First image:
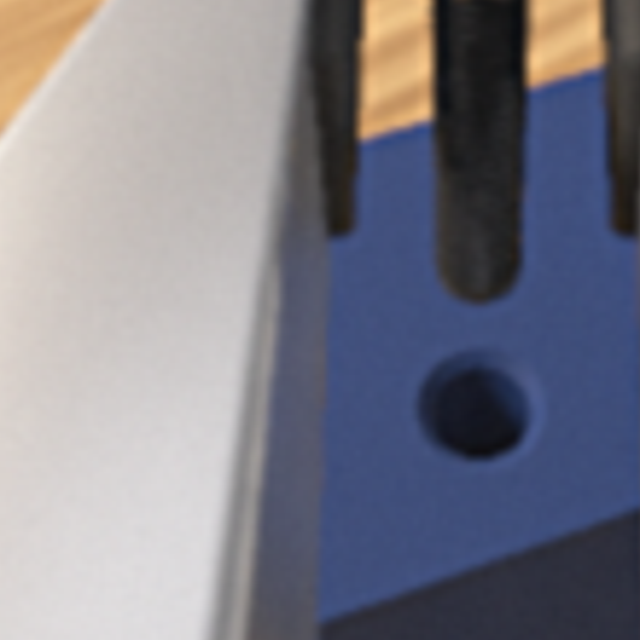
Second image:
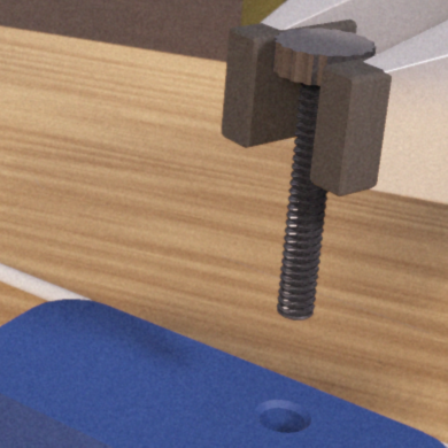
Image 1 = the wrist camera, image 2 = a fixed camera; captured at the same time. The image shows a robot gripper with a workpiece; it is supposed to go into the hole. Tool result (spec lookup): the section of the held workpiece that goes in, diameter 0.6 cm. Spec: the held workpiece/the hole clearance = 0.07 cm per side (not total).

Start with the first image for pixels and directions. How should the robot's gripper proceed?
It's lined up and straight, so guide it straight in.
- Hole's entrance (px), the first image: [481, 407]
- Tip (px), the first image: [478, 268]
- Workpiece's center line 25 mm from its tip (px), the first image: [480, 49]
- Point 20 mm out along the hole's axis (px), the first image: [480, 263]
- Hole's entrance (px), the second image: [282, 415]
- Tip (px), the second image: [295, 312]
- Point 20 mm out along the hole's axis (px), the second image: [294, 309]
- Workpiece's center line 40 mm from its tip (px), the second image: [321, 69]
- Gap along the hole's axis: 19.5 mm
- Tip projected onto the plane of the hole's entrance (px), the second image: [283, 416]
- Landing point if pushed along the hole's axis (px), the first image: [478, 407]
